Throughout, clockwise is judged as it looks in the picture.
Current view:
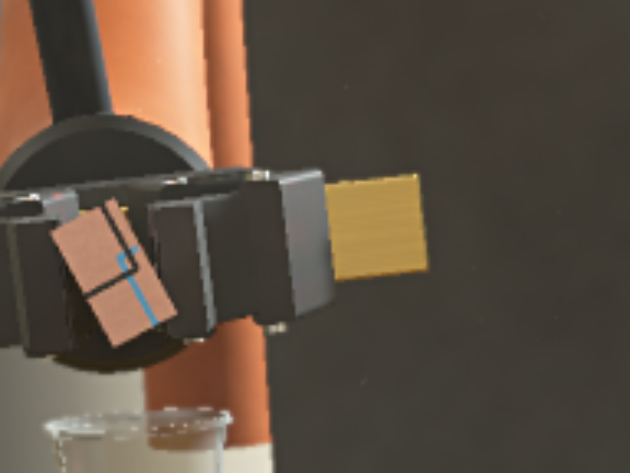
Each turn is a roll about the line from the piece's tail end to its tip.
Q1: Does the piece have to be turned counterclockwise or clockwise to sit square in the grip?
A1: Clockwise
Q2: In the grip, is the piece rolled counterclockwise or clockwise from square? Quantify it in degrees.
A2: Counterclockwise, 22°
